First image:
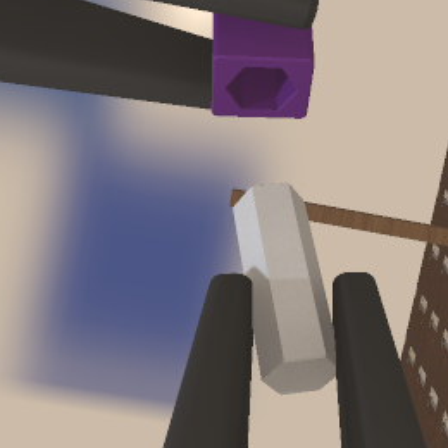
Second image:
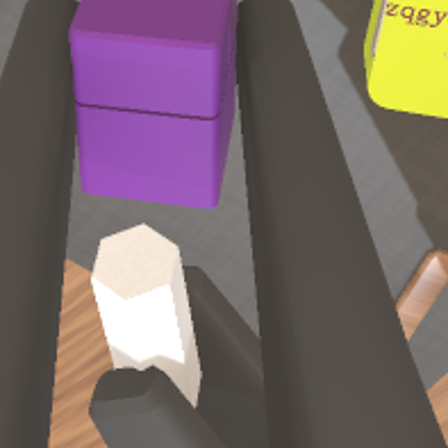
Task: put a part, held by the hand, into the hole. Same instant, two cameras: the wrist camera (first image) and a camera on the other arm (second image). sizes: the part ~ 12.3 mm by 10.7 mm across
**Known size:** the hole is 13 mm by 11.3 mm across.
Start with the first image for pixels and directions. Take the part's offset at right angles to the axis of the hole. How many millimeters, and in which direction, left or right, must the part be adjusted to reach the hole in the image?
0.7 mm, left

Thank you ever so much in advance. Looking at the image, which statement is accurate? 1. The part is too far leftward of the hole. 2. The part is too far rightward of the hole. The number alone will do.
2

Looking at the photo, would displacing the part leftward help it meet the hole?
Yes

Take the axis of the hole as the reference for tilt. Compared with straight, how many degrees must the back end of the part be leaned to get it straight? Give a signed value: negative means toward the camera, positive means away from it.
+4°

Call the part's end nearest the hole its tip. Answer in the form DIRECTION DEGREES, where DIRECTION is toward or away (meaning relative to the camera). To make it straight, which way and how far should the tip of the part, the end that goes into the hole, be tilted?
toward 4

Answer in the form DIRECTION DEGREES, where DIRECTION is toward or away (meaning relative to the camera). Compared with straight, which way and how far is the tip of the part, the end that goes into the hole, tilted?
away 4

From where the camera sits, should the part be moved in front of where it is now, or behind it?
in front

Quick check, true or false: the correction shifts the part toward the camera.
True

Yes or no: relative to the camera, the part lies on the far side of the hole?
Yes

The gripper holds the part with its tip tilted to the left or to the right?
The tip is tilted to the left.

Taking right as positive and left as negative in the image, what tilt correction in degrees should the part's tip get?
8°

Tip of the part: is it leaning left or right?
Left.
